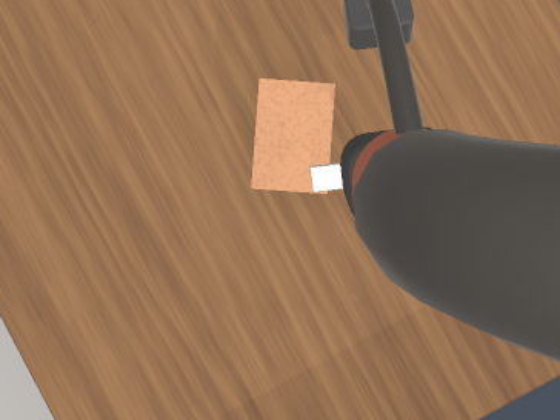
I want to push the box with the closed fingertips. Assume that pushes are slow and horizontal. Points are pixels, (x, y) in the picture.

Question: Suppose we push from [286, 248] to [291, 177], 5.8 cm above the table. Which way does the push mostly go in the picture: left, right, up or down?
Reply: up

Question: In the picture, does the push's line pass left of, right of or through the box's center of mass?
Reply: Through it

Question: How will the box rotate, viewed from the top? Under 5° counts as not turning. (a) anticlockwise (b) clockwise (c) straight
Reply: c
